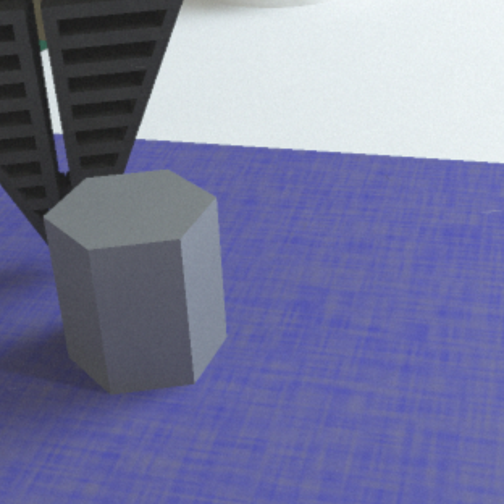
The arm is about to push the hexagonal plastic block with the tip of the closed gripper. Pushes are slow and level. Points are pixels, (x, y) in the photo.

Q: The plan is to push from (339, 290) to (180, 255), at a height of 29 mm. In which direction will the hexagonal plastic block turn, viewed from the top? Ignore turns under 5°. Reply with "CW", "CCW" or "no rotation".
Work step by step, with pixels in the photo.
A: In the photo, it goes mostly left.
The center of mass is at (139, 280). Projected to the push's height, it's at (135, 247).
The push's line passes through the center of mass.
Pushing left, through the center of mass, slides it with almost no turn.
Answer: no rotation
